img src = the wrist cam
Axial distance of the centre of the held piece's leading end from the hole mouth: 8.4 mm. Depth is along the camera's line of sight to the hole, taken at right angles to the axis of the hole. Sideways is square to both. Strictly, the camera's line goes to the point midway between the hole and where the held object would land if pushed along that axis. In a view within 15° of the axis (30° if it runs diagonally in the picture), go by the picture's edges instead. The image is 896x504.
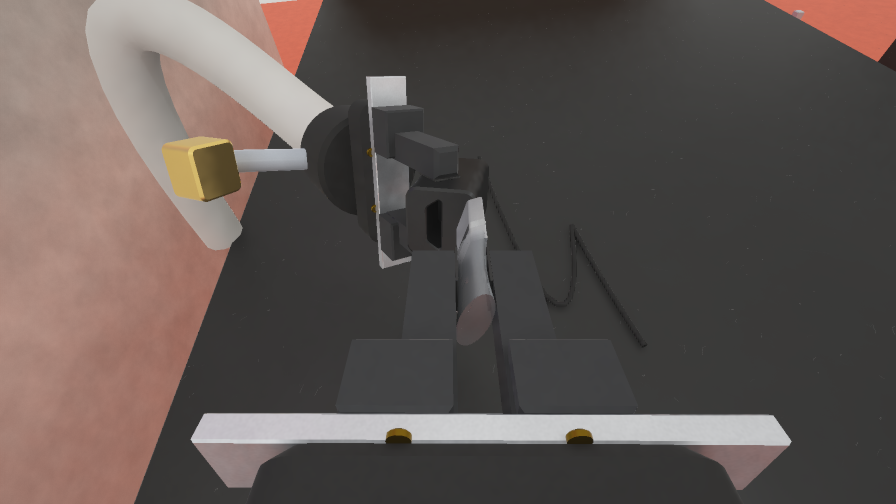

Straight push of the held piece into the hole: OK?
Not yet. Swing the held piece's rear end 14° left and 6° toward the camera, pivoting on its tip. Roll it 17° counterclockwise, as seen from its rear end. Move the held piece 11.3 mm left and 14.4 mm away from the camera. Then guide it straight in.

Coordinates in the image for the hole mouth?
(433, 225)

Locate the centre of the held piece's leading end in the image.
(467, 216)

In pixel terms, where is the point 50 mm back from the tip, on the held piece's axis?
(473, 307)

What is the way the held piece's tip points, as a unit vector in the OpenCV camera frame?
[0.01, -0.59, 0.81]

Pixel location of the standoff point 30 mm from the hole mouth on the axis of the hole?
(415, 257)

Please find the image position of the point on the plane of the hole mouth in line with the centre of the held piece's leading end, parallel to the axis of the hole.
(470, 209)

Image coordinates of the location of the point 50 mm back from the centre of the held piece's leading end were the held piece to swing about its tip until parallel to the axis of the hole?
(442, 280)

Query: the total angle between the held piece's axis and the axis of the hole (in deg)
15°
